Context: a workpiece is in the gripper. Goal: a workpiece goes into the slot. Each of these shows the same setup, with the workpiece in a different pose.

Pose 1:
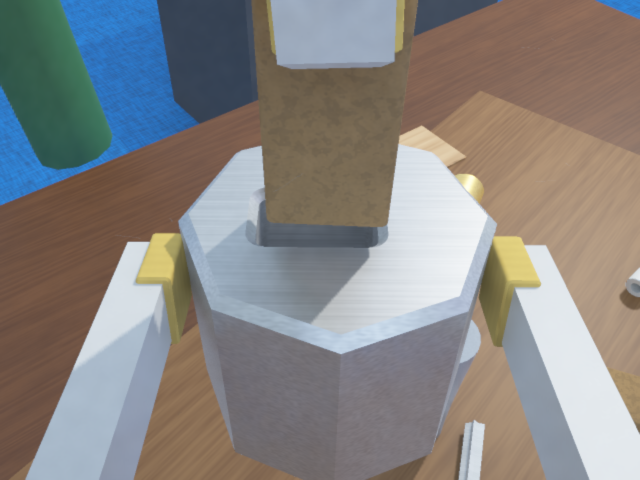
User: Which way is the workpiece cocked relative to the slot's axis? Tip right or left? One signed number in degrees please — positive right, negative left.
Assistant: 0
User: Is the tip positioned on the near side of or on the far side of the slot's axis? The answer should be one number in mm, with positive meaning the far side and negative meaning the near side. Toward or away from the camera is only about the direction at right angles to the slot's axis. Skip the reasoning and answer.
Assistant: -1
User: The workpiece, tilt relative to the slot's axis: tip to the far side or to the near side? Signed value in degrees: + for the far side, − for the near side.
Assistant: +4
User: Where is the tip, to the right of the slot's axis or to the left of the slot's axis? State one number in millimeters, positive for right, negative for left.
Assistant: +2

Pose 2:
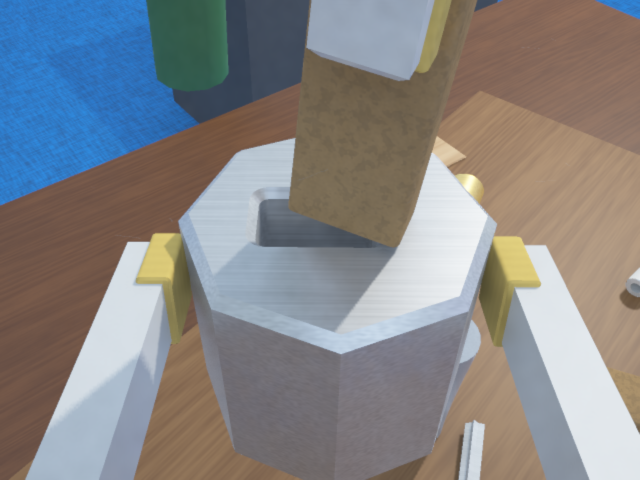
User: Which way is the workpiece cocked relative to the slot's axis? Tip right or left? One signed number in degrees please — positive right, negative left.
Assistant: -6
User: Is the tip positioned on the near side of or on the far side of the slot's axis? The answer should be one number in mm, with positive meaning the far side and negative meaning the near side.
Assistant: 0
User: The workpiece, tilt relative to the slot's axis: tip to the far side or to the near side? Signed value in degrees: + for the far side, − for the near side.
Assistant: +2
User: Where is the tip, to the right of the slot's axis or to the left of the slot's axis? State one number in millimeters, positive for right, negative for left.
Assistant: +8

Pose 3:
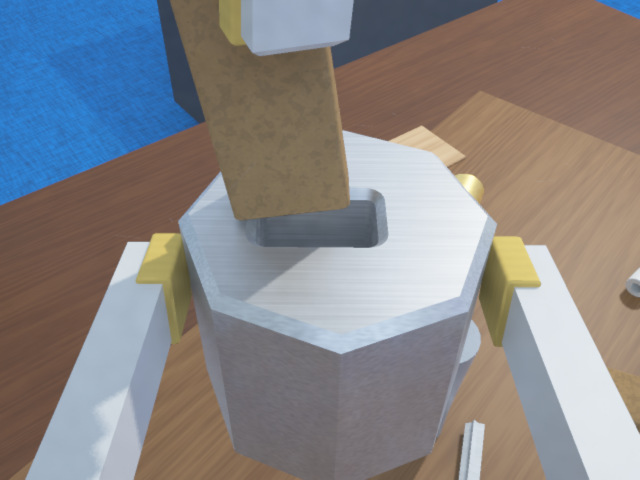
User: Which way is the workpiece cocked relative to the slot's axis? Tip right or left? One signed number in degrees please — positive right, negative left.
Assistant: +9
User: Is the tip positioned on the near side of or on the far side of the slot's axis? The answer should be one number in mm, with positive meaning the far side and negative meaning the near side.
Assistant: +4
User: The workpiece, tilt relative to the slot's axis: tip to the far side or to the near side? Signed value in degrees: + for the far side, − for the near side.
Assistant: -4
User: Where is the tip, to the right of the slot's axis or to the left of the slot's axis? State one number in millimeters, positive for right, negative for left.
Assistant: -5

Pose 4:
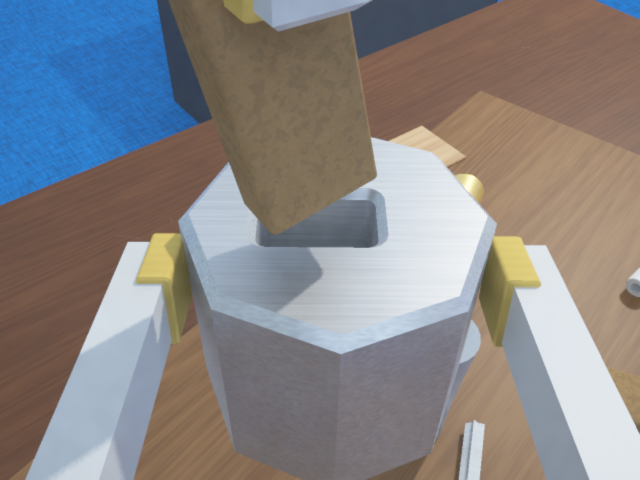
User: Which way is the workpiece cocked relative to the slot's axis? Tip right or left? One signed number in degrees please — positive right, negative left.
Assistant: +11
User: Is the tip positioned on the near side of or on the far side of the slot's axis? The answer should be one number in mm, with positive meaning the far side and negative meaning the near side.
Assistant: -4
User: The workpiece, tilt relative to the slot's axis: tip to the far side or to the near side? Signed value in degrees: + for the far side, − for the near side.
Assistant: +2
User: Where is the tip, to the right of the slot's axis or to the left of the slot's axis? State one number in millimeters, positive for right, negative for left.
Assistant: -1

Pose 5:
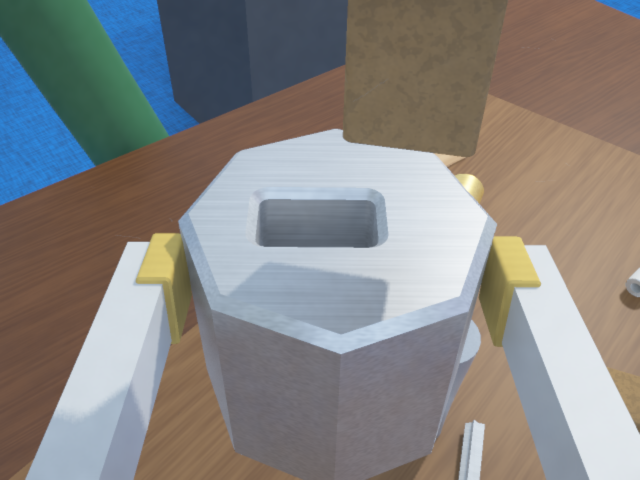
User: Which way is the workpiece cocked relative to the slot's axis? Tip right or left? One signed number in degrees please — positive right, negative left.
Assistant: 0
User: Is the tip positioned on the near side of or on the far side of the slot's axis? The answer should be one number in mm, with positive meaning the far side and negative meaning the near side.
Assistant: +2
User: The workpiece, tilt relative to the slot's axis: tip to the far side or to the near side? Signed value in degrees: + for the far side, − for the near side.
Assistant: 0
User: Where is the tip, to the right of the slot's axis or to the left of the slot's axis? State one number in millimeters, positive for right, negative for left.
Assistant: +18

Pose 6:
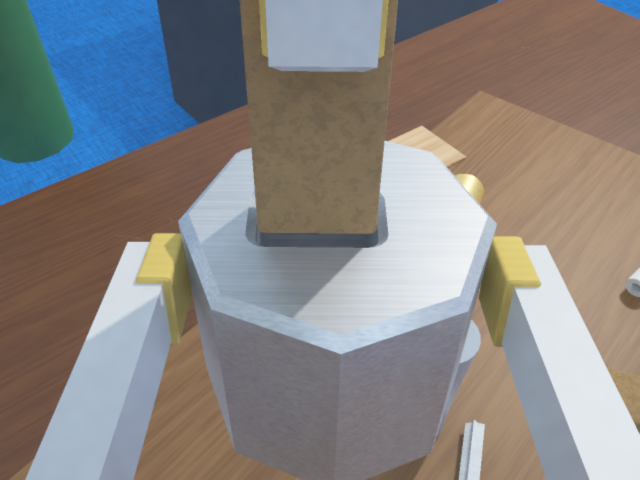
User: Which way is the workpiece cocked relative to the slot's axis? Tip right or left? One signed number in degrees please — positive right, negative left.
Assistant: 0
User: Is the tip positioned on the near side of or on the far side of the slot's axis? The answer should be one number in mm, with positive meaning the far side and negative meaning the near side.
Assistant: 0
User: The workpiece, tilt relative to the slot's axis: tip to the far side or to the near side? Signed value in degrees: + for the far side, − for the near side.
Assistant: 0
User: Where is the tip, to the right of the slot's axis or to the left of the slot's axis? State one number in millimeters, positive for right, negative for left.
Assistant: 0

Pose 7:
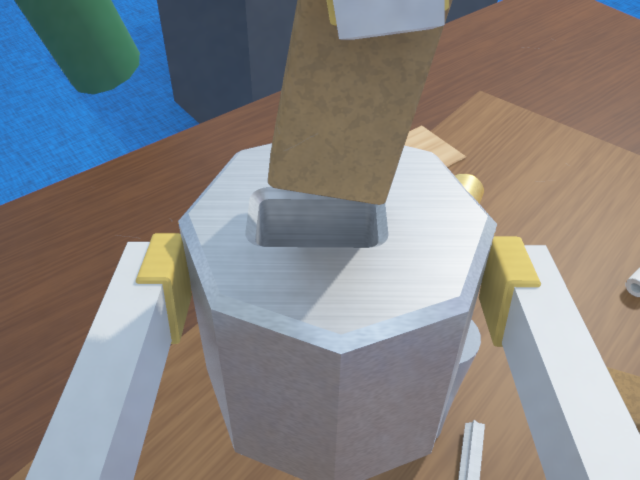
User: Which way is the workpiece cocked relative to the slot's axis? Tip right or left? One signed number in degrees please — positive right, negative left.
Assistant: -11
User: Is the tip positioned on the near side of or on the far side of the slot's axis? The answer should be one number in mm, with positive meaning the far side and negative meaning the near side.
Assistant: +3
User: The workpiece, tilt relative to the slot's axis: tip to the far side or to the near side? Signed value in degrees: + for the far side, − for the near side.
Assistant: -5
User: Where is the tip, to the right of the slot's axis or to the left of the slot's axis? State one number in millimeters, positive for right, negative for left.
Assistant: +2

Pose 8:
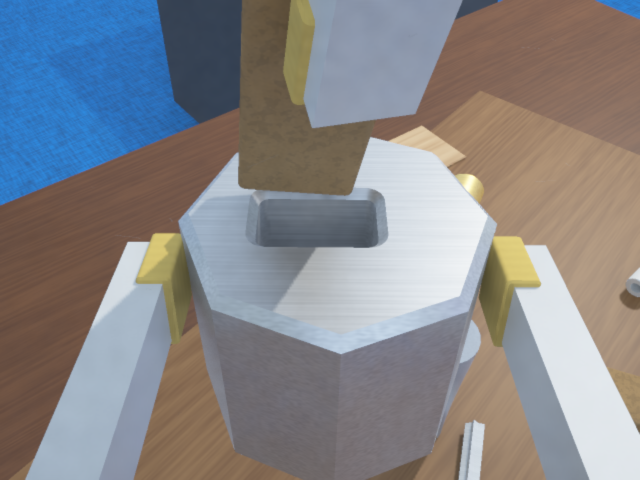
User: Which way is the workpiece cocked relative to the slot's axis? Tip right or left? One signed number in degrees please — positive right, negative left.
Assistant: -6
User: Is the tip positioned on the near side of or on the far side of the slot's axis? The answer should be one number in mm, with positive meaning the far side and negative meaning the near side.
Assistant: +10
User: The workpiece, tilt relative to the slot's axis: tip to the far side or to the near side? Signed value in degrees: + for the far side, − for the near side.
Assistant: +20
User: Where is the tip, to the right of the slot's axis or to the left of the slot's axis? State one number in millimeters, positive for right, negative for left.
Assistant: -5
